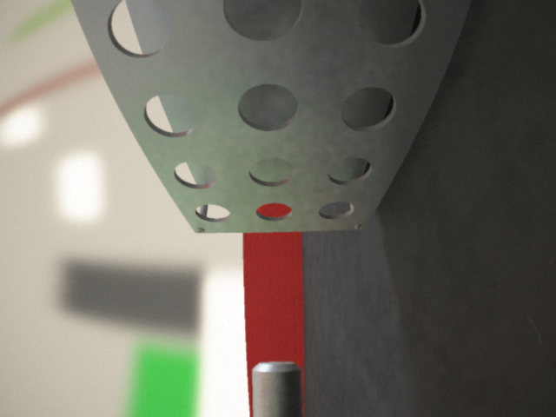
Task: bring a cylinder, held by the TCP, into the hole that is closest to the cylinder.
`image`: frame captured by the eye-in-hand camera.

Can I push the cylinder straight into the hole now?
Yes. It's lined up and straight, so slide it straight in.

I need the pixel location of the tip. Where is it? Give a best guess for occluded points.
[276, 363]

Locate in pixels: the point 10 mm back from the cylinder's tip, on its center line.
[277, 393]

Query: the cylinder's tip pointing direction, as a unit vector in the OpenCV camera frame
[-0.02, -0.86, 0.50]

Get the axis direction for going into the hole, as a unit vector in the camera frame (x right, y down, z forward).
[-0.02, -0.86, 0.51]

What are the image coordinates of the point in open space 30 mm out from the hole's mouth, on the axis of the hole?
[272, 242]

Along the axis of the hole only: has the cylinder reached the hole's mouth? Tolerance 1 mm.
no

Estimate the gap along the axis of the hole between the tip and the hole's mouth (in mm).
71

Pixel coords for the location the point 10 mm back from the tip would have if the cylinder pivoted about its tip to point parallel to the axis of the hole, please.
[277, 393]

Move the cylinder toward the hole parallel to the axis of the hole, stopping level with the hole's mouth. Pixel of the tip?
[274, 173]
